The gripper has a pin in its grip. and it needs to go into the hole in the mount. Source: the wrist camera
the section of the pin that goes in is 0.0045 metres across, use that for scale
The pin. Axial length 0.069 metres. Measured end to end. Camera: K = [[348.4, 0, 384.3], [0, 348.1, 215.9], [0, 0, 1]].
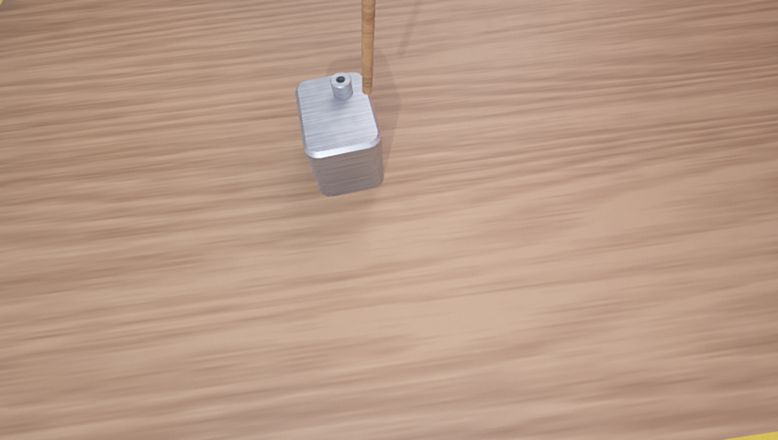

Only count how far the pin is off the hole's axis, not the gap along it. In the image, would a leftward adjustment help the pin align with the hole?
Yes

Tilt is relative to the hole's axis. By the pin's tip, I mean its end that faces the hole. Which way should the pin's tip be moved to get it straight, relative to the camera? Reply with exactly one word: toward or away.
toward

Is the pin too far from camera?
No

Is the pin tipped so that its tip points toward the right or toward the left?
Its tip points toward the left.
